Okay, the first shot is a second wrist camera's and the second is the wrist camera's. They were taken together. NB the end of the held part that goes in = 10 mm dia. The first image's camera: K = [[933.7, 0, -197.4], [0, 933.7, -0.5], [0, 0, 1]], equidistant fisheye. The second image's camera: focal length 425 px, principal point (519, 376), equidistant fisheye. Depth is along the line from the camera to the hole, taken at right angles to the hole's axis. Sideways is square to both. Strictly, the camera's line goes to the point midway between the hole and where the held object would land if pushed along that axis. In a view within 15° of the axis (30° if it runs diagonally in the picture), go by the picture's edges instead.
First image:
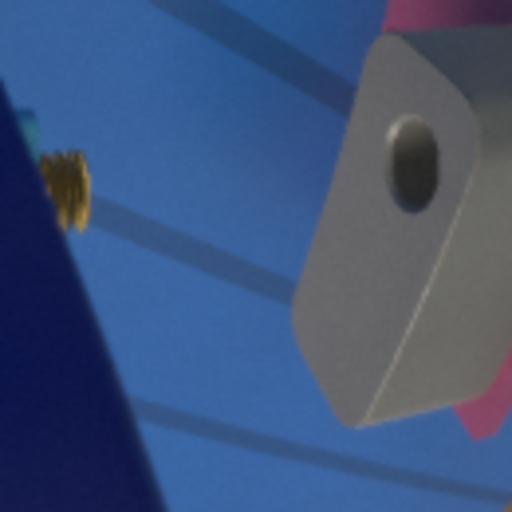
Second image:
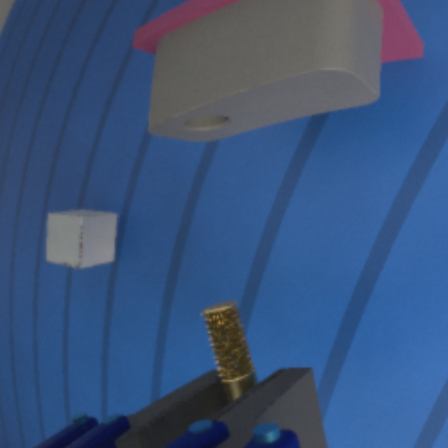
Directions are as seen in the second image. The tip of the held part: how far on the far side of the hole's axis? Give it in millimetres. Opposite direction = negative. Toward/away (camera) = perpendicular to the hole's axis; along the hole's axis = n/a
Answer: 0.6
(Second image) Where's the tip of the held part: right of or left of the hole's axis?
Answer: Right
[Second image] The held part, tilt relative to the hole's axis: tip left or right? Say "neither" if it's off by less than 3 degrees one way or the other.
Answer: Left
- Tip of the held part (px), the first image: (83, 190)
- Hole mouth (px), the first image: (410, 163)
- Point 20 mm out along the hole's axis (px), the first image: (280, 177)
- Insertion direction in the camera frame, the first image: [1.00, -0.02, -0.01]
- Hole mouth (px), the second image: (206, 123)
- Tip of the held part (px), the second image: (219, 305)
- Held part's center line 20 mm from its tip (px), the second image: (239, 380)
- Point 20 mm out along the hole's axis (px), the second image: (206, 203)
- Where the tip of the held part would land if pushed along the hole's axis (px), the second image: (210, 123)
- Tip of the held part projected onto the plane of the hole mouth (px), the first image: (405, 161)
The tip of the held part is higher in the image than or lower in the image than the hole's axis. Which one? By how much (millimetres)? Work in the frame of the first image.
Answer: Higher, 0.3 mm
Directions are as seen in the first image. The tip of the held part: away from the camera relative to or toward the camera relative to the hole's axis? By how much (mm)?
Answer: Away, 1.1 mm
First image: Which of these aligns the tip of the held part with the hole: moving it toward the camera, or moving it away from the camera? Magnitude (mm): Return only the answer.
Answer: Toward, 1.1 mm
